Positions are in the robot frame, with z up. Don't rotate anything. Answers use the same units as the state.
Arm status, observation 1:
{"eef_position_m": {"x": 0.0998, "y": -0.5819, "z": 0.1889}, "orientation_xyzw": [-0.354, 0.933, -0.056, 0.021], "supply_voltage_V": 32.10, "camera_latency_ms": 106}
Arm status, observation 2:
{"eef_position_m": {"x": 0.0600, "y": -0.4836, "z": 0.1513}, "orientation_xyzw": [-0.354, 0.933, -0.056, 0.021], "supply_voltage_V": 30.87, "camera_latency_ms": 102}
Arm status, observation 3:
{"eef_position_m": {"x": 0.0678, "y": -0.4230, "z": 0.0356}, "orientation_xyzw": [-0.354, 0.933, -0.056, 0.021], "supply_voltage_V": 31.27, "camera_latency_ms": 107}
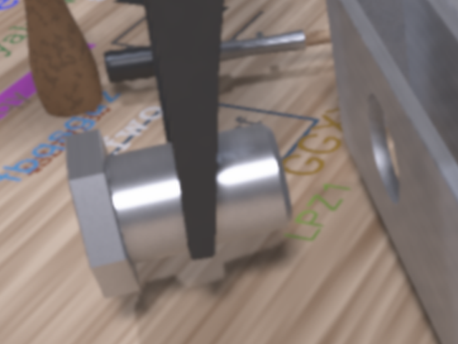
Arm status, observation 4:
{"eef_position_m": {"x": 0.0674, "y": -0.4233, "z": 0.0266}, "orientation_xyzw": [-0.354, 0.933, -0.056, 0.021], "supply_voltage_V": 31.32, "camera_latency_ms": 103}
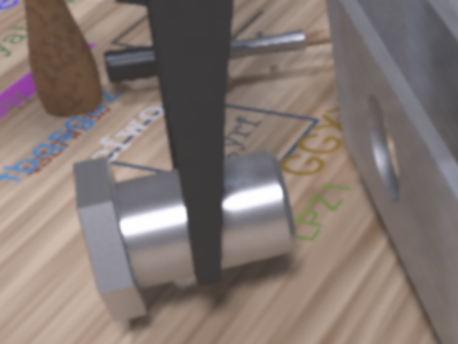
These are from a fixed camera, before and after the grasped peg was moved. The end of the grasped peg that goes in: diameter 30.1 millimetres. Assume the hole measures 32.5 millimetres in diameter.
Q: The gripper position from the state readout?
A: {"x": 0.0674, "y": -0.4233, "z": 0.0266}

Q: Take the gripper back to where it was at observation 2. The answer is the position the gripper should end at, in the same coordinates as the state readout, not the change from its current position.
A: {"x": 0.0600, "y": -0.4836, "z": 0.1513}

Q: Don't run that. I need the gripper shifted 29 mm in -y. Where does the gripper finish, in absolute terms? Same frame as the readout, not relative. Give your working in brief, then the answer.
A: Now at {"x": 0.0674, "y": -0.4233, "z": 0.0266}
Move by {"x": 0.0000, "y": -0.0290, "z": 0.0000}
x: 0.0674 + 0.0000 = 0.0674
y: -0.4233 - 0.0290 = -0.4523
z: 0.0266 + 0.0000 = 0.0266
Answer: {"x": 0.0674, "y": -0.4523, "z": 0.0266}
